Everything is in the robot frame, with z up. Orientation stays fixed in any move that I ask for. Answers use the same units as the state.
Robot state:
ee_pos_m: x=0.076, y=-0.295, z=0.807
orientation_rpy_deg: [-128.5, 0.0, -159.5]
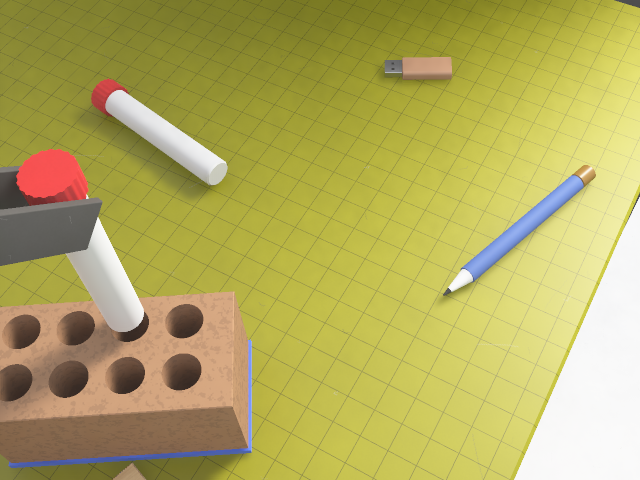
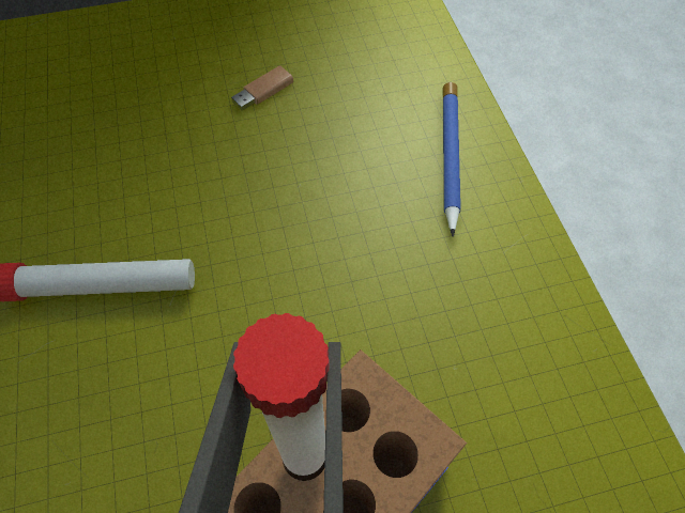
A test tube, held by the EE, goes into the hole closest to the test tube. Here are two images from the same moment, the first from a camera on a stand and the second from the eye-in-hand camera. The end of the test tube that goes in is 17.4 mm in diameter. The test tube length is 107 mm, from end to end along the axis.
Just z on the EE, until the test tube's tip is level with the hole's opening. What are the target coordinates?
x=0.076, y=-0.295, z=0.799
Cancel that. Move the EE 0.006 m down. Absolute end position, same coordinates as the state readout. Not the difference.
x=0.076, y=-0.295, z=0.801
